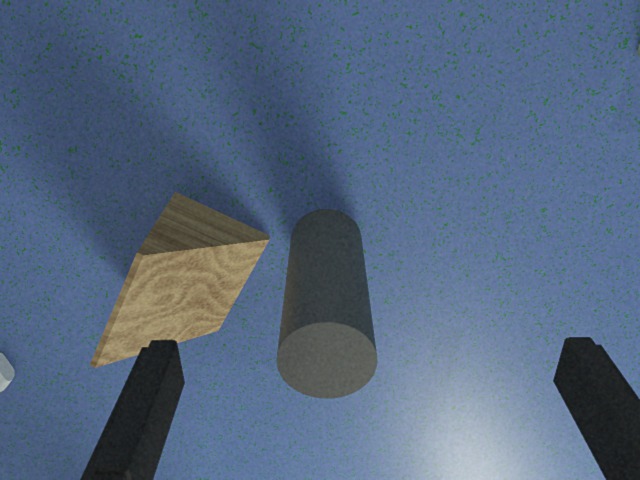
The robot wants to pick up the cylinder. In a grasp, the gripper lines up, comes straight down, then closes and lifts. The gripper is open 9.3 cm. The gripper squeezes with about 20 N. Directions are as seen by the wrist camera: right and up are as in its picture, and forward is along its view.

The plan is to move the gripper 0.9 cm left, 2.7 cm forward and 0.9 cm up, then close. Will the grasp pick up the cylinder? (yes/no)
yes

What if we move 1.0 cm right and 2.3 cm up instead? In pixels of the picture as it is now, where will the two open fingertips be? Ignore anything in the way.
(222, 271) and (598, 268)

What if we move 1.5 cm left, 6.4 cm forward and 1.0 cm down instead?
(186, 349) and (436, 347)

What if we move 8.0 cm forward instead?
(235, 314) and (465, 313)

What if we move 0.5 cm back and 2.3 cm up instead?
(175, 271) and (567, 268)
